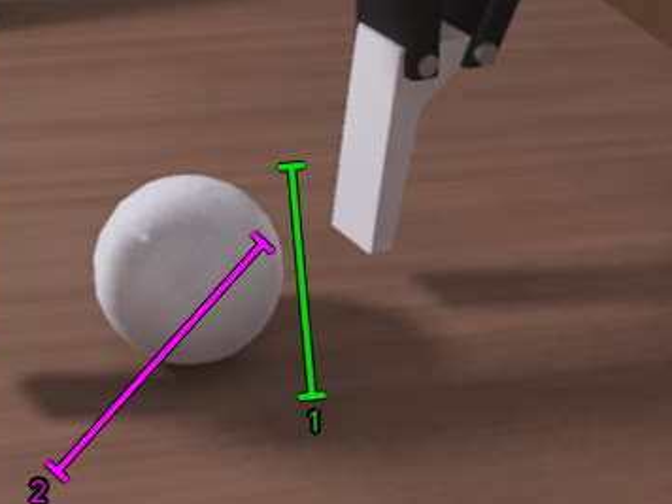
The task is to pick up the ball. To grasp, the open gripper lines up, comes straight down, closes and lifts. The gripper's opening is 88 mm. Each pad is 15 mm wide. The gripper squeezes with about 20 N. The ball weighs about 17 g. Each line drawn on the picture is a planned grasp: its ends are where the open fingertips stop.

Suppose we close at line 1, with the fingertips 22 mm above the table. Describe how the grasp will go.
A finger catches its edge, and pushes it aside.
